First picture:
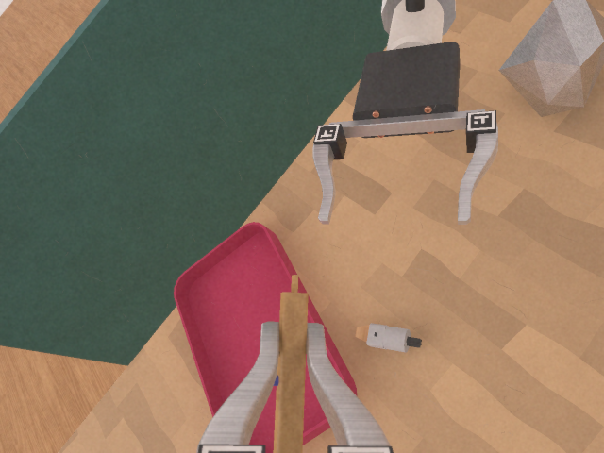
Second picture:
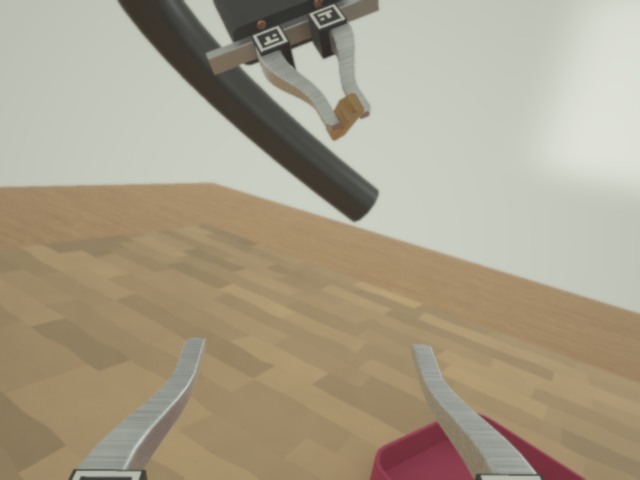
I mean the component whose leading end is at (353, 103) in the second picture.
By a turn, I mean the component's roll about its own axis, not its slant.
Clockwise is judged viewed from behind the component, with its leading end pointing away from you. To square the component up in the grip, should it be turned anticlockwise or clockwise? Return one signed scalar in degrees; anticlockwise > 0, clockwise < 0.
+8
